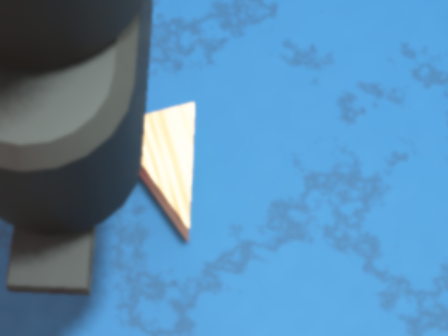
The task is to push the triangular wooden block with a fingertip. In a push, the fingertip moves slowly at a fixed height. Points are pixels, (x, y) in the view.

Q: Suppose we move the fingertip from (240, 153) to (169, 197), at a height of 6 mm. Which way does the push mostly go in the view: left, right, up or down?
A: left

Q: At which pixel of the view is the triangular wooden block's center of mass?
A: (165, 158)

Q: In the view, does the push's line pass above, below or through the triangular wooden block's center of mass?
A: Below it

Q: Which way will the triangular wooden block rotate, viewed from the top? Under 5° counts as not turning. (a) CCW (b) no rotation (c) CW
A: c
